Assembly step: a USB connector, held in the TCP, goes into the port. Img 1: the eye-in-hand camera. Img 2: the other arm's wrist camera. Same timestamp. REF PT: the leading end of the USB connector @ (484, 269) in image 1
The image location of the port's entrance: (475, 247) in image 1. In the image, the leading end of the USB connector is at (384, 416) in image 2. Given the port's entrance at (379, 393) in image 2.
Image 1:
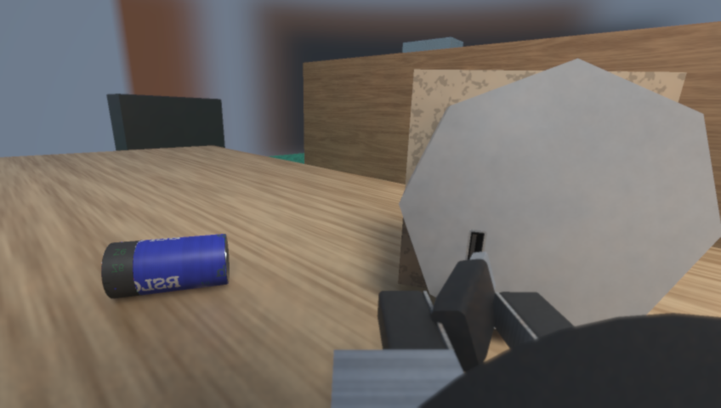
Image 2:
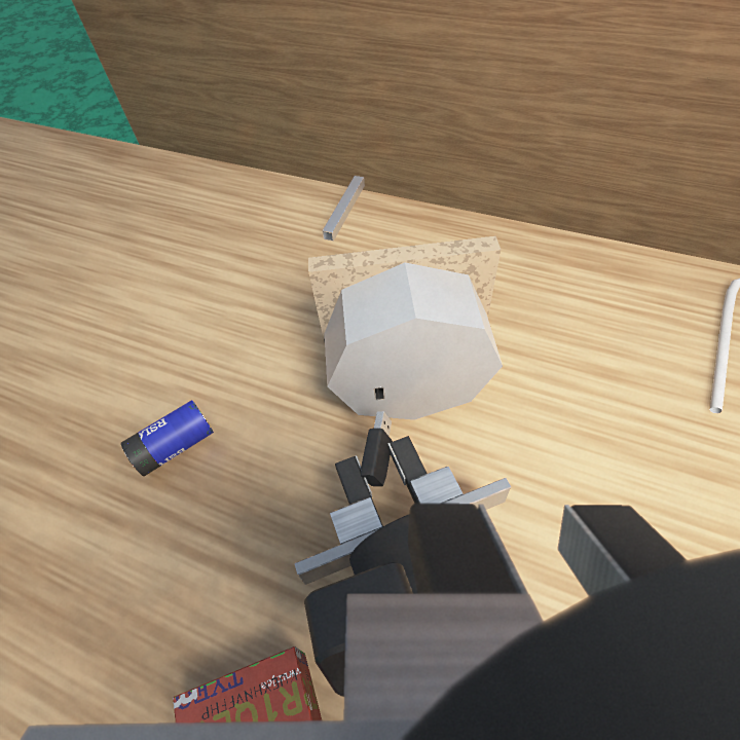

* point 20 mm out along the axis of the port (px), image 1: (482, 272)
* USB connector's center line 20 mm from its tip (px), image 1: (472, 298)
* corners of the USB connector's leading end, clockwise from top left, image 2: (376, 411), (383, 411), (392, 421), (385, 421)
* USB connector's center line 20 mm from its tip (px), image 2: (378, 447)
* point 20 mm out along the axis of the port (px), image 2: (383, 422)
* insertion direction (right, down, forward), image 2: [-0.10, -0.81, 0.58]
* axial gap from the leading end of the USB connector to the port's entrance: 15.4 mm
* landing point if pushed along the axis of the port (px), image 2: (381, 394)
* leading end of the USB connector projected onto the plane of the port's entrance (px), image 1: (478, 250)

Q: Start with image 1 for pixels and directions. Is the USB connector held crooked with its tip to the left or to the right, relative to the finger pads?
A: right

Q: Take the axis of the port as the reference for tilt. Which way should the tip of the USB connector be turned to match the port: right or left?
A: Left

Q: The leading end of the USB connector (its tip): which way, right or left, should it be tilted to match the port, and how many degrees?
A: Left, 15°

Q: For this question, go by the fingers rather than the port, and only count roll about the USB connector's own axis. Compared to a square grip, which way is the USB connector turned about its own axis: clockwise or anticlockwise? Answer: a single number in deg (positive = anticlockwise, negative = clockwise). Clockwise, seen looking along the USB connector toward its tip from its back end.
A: 22

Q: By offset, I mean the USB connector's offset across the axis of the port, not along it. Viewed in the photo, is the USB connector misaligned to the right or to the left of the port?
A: Right

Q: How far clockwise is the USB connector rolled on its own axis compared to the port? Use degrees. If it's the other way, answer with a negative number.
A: -21

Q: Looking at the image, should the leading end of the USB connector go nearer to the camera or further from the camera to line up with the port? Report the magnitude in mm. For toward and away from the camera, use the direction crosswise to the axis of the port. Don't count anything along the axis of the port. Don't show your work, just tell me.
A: 1.4 mm nearer

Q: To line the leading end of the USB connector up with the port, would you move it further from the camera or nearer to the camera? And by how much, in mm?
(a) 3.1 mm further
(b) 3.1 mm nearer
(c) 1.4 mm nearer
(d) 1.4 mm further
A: c
